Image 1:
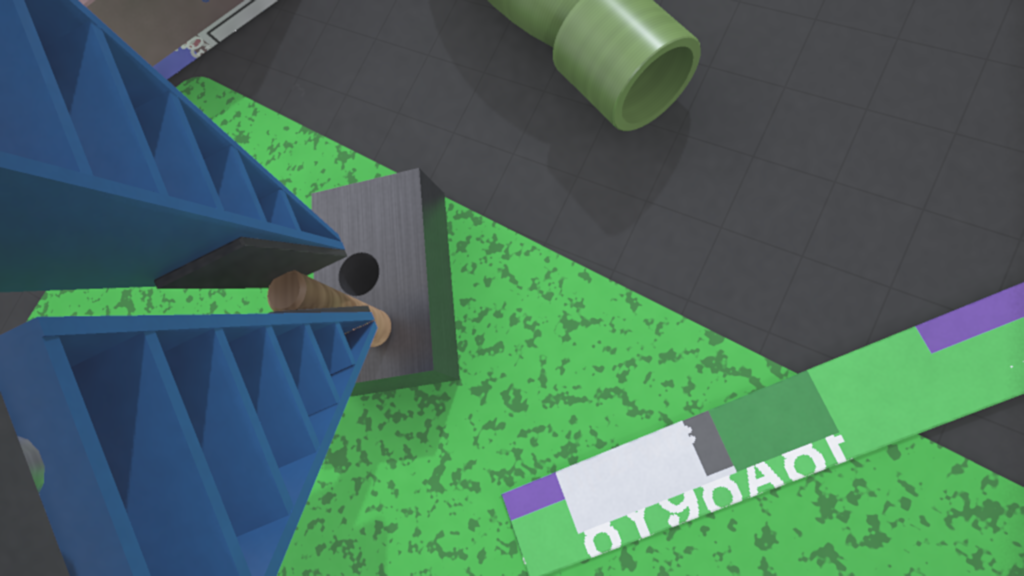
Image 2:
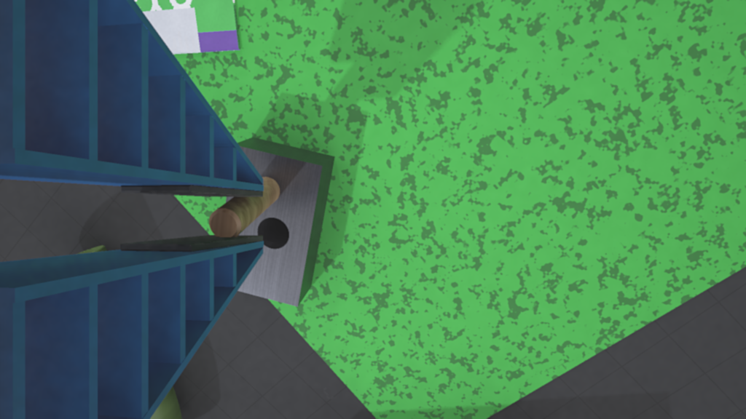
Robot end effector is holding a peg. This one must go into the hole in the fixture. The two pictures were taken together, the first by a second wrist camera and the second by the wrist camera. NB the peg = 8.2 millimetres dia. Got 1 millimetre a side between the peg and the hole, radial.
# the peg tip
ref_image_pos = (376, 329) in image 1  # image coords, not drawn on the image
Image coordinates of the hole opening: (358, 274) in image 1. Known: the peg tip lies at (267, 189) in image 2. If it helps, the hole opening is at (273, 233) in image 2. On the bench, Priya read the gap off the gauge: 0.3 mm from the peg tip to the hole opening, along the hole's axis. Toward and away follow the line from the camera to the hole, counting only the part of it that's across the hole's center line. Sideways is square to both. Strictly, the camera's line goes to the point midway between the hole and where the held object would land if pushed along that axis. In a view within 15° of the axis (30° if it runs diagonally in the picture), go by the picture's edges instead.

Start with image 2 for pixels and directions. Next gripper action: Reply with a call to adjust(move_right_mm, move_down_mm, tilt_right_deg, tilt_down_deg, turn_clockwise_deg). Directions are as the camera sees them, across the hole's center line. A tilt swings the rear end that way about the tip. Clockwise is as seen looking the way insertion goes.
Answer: adjust(0.9, 13.9, -2, -2, 0)
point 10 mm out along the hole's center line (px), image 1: (336, 261)
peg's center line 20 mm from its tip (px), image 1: (324, 307)
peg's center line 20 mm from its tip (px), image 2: (243, 209)
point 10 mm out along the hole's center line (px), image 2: (261, 244)
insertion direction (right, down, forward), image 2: [0.17, -0.27, 0.95]
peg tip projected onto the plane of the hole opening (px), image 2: (267, 189)
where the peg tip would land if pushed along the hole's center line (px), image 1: (376, 329)

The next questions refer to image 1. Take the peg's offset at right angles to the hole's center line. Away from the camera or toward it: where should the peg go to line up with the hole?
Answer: Away from it

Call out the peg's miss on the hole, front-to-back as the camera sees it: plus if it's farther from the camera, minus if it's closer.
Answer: -10.4 mm
